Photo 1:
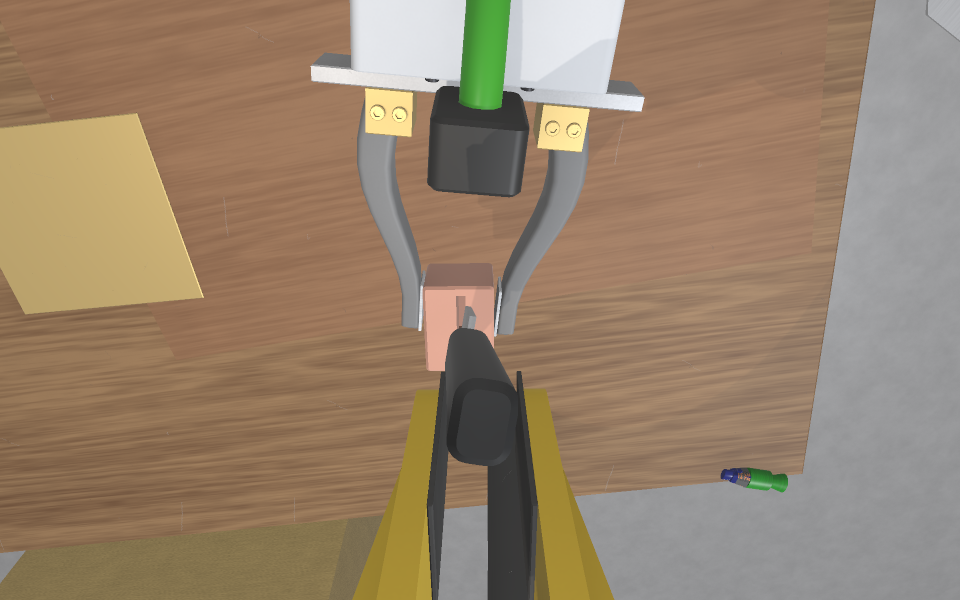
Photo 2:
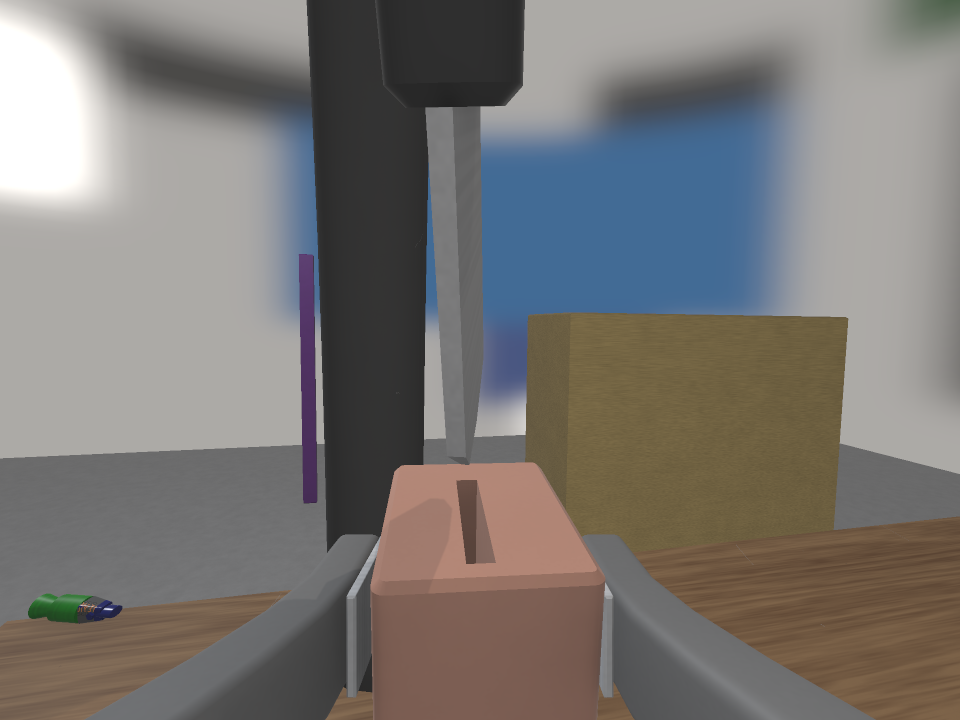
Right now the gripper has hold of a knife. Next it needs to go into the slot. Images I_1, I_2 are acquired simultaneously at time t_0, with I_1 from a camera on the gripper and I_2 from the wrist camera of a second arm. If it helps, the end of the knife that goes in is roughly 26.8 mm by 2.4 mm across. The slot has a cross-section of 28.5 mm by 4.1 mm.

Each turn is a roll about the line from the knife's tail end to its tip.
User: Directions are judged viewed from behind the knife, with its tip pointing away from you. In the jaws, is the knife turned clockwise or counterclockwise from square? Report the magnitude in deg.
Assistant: 10.1 deg clockwise

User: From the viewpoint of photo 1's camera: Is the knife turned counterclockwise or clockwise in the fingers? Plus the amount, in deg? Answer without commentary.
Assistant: 10.1 deg clockwise

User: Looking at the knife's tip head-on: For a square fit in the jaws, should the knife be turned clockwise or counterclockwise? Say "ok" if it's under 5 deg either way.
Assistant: Clockwise
